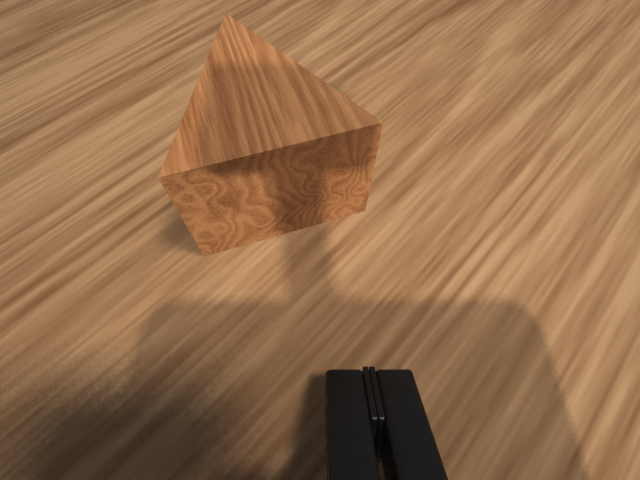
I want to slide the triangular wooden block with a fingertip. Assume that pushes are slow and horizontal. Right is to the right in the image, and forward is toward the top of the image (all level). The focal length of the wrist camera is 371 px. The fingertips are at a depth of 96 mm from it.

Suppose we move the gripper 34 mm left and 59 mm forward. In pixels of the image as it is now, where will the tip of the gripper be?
[255, 198]

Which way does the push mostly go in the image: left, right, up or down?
up

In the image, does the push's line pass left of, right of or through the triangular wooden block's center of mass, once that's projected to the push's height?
Left of it

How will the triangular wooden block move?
It slides, and turns clockwise by about 25° (seen from above).

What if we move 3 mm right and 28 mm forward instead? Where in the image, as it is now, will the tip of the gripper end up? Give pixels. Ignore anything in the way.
[372, 285]
